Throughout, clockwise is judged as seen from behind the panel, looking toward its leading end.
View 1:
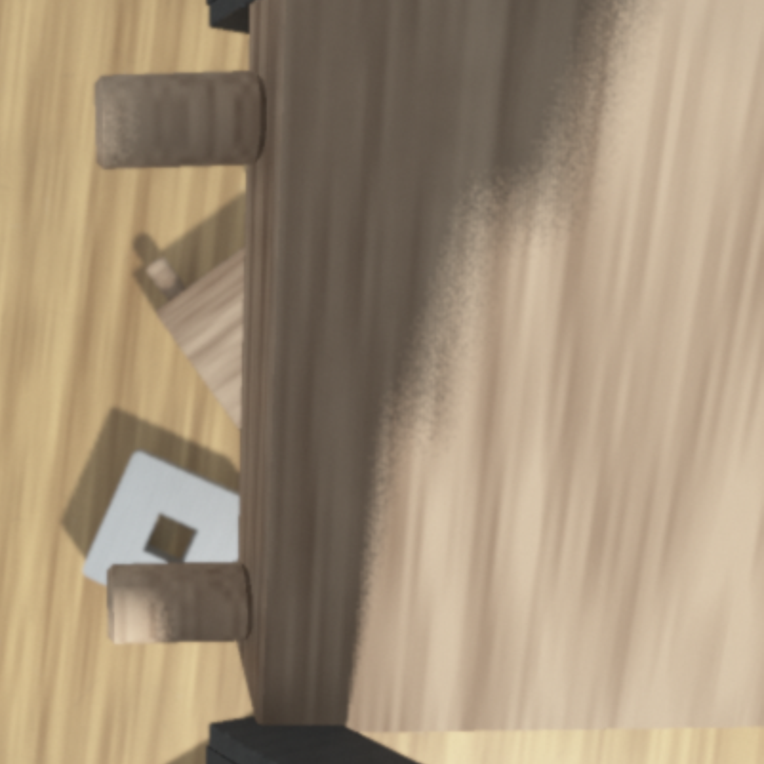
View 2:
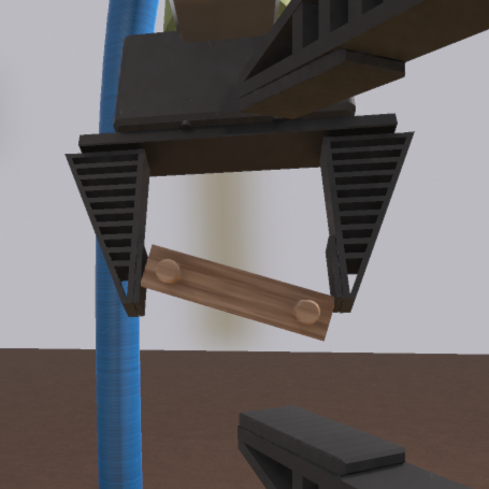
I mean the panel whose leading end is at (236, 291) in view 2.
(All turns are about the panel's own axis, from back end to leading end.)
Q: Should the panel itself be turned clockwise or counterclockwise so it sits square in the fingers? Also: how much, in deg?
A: clockwise, 18.0°
